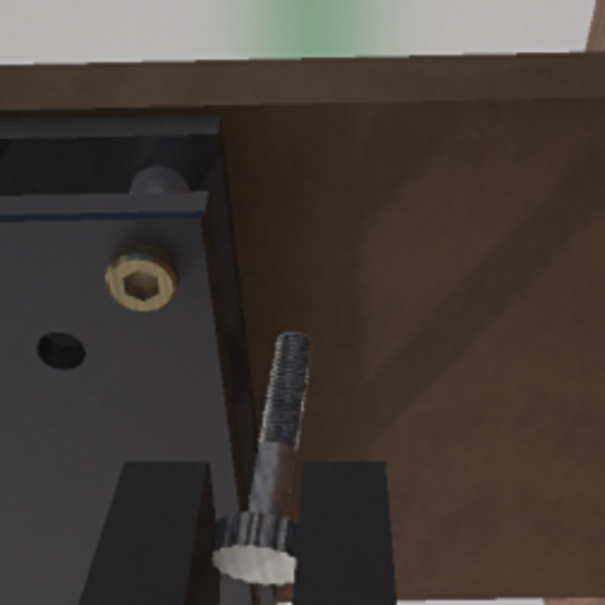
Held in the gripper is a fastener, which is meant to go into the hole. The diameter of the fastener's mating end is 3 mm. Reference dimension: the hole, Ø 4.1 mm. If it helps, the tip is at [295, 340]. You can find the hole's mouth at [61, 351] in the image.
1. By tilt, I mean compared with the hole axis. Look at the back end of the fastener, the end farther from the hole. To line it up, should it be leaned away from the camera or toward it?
Toward it
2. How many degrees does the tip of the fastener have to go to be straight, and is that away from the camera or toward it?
21°, away from the camera
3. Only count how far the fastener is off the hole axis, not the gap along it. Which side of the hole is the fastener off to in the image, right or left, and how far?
Right, 18.5 mm
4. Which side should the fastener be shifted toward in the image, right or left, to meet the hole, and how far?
Left, 18.5 mm
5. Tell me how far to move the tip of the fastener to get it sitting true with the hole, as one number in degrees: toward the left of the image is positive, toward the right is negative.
2°
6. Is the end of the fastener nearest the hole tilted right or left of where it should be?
right
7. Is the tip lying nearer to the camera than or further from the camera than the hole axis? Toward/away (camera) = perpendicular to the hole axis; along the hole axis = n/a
nearer
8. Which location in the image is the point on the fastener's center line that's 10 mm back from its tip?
[277, 451]
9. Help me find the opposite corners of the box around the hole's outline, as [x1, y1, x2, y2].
[36, 332, 85, 369]
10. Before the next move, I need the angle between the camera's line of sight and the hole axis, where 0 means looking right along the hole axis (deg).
40
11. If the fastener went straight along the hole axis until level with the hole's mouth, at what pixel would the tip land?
[298, 310]
